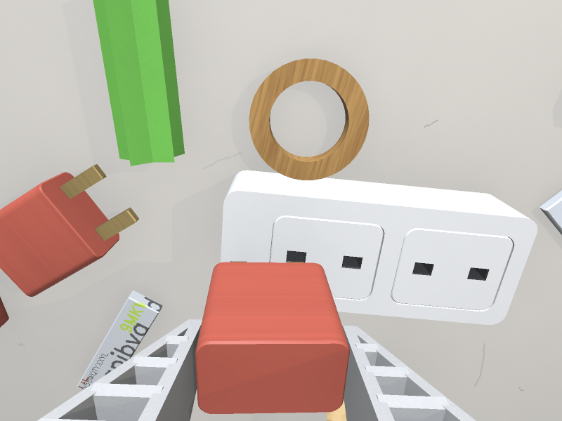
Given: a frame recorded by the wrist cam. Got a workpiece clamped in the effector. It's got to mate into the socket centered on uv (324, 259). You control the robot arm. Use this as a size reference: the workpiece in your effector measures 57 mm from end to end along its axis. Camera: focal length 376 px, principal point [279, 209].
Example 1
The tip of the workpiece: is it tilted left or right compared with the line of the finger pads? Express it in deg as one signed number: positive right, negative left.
-4
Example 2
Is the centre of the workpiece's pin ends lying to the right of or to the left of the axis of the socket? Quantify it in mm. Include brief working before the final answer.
Tip at [267, 265], socket at [324, 259]
Gap along the axis ≈ 1.1 mm
Pushed straight in, it lands at [267, 264]
Its miss has a component of 57.2 px left
Scale that way ≈ 2.56 px/mm
Offset = 57.2 / 2.56 = 22.3 mm
=> 22.3 mm left
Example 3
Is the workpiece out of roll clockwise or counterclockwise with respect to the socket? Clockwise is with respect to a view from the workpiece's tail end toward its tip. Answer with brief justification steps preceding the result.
Across its tip, its midline runs from [230, 265] to [303, 265]
Matched to the socket, that would run from [230, 263] to [302, 267]
So it's rolled about 3° counterclockwise
=> Counterclockwise
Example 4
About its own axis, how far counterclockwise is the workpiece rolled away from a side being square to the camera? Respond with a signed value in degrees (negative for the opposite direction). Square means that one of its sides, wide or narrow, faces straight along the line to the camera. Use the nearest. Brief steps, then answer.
Across its tip, its midline runs from [230, 265] to [303, 265]
Square to the camera, that would run from [230, 267] to [303, 263]
So it's rolled about 4° clockwise
=> -4
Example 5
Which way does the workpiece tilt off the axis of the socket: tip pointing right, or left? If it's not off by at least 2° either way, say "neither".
Left
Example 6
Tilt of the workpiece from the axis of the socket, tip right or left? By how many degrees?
4° left
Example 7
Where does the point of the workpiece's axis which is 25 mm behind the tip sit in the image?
[268, 303]
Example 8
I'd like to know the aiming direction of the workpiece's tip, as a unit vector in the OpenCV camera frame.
[-0.05, -0.36, 0.93]
